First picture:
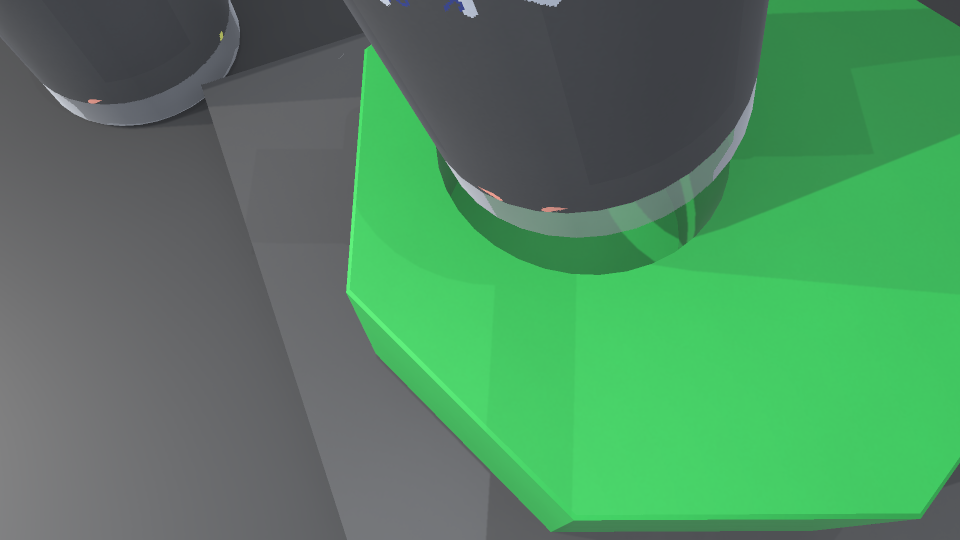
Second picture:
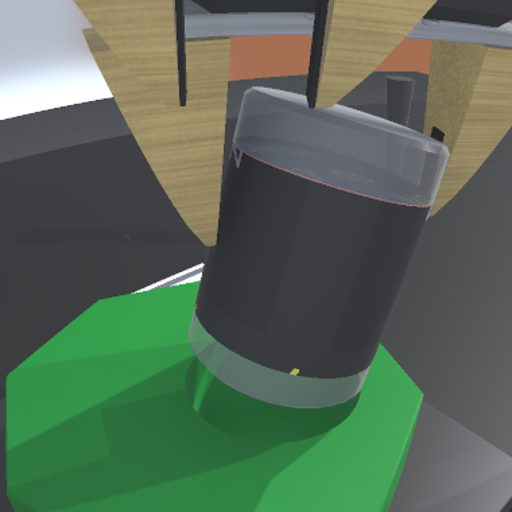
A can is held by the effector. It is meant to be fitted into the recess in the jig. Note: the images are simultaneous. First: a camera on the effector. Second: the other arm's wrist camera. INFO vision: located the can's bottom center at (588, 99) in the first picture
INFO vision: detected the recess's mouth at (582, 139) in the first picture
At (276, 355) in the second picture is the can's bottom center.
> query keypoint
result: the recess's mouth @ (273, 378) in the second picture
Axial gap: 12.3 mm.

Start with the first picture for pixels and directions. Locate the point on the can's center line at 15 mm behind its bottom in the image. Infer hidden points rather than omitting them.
(578, 55)

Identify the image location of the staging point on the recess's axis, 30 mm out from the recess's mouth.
(603, 49)

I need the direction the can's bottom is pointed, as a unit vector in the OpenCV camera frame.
[0.27, 0.35, 0.90]

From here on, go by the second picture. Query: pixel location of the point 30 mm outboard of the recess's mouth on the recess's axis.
(275, 311)

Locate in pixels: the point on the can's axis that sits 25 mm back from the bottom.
(295, 294)

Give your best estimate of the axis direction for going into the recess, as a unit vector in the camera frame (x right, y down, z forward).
[0.04, 0.78, 0.62]

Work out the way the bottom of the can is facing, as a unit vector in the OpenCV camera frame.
[-0.21, 0.82, 0.52]

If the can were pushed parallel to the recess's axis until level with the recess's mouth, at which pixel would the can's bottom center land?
(275, 381)

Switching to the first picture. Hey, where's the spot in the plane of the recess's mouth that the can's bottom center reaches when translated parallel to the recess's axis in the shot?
(581, 132)

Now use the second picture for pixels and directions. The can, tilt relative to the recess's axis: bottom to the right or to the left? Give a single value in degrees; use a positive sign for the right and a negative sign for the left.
-14

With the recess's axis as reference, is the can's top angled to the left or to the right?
Right

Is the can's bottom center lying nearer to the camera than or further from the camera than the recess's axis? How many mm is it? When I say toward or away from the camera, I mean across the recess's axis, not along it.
1.7 mm nearer

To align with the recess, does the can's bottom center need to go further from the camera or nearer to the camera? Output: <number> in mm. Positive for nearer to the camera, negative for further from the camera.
-1.7

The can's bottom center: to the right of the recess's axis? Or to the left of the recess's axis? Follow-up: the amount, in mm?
0.9 mm right

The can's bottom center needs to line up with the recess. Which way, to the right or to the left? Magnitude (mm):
0.9 mm left

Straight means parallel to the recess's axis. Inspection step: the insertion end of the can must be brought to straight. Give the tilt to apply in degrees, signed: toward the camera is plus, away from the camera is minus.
-8°

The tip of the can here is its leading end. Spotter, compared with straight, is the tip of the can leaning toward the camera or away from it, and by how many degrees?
Toward the camera, 8°

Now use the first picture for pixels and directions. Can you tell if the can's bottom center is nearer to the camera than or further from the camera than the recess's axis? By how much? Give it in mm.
1.8 mm further

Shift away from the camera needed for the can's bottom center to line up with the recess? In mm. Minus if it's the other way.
-1.8
